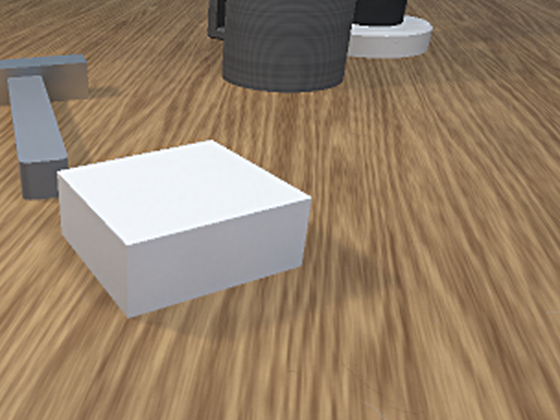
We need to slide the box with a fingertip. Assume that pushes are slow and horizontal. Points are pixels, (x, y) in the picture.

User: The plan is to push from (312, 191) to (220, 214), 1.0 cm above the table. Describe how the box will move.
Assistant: It slides along with almost no turn.
